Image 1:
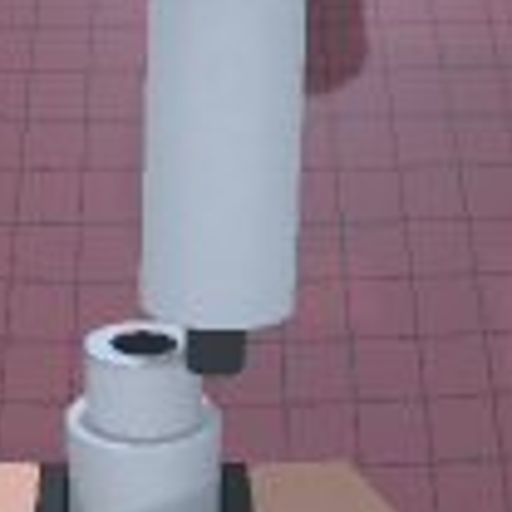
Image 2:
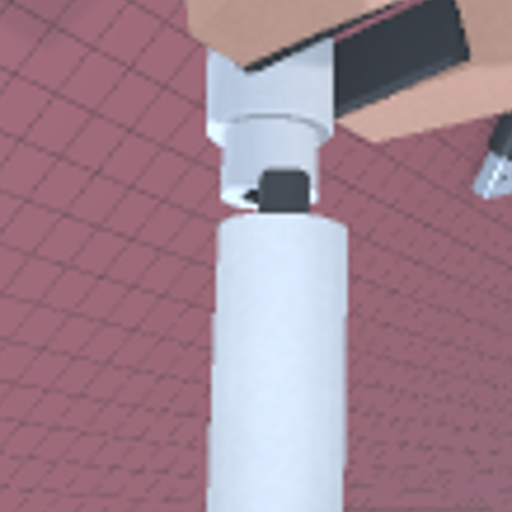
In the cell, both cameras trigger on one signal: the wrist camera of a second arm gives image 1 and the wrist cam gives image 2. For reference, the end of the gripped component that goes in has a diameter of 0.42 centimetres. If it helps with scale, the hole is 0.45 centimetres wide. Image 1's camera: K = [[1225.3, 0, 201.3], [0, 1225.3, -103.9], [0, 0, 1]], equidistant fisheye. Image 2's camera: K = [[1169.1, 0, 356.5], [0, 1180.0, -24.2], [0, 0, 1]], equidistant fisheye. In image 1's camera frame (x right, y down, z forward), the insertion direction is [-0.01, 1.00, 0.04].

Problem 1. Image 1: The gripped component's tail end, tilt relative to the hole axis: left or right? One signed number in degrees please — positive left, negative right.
-1

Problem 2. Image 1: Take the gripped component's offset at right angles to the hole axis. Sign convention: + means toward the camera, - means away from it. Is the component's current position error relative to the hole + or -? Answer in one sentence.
The error is +.

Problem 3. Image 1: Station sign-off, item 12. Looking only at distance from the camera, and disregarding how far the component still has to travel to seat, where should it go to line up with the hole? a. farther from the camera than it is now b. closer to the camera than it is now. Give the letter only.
a

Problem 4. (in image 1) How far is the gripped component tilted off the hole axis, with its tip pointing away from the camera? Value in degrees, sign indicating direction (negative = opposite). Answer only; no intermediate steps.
-2
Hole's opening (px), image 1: [143, 343]
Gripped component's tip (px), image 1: [214, 366]
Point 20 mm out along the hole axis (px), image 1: [143, 76]
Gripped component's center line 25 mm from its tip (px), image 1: [227, 10]
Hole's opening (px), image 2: [269, 196]
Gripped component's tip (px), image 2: [285, 175]
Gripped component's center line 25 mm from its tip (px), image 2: [275, 483]
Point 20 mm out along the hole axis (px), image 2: [270, 426]
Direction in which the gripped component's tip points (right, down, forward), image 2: [0.01, -0.88, 0.47]
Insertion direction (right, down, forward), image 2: [-0.02, -0.88, 0.47]
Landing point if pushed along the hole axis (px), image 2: [285, 172]
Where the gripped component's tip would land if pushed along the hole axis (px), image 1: [214, 369]
